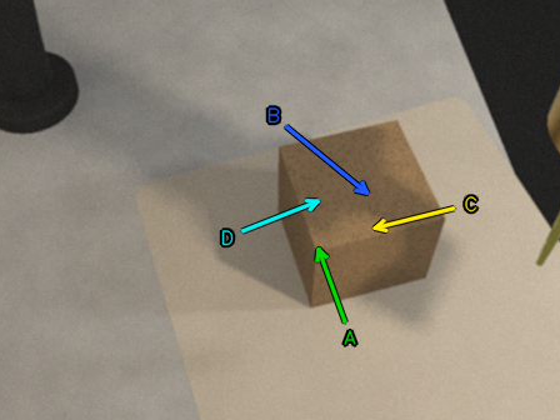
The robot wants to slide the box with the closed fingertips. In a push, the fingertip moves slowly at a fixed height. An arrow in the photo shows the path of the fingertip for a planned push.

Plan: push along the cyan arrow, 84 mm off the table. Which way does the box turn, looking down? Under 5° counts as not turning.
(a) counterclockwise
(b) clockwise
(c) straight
c
